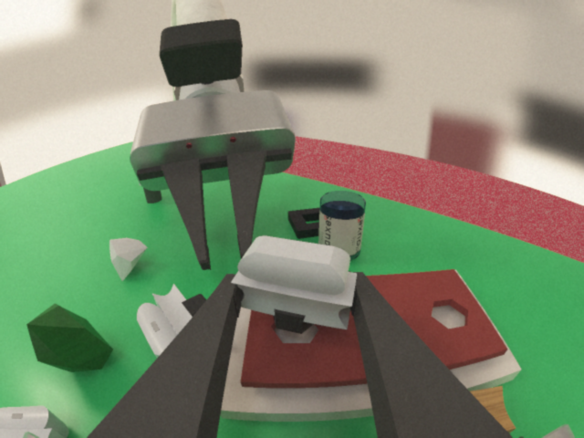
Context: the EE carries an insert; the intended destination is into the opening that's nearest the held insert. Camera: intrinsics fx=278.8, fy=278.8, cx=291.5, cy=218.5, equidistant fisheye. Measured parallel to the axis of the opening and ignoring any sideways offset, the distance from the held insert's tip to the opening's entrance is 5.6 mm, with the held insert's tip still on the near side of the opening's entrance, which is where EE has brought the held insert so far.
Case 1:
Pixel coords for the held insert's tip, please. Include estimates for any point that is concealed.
(295, 315)
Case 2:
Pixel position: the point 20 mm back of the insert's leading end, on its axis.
(295, 285)
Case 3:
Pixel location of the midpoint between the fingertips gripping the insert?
(294, 283)
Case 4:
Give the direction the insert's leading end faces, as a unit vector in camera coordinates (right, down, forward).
[0.01, 0.86, 0.50]
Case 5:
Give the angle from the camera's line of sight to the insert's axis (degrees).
40
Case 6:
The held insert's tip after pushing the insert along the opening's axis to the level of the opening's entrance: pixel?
(295, 323)
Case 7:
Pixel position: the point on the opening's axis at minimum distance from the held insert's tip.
(296, 318)
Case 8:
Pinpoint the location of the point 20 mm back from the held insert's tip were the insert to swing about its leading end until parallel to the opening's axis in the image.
(294, 283)
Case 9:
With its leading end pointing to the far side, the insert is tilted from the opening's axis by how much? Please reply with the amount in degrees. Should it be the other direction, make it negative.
3
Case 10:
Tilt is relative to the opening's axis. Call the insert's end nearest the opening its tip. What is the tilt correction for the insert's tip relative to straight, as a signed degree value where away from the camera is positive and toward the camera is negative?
-3°
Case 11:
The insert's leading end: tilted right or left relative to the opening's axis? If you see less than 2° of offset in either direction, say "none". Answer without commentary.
none
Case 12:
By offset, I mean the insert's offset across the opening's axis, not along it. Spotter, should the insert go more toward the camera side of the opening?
Yes
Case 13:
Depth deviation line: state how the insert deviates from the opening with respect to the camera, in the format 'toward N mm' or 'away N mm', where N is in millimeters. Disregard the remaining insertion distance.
away 1.9 mm
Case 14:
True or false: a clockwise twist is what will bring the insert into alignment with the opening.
False
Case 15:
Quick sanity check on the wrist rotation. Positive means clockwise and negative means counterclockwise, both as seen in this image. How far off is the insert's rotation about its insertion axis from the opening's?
16°
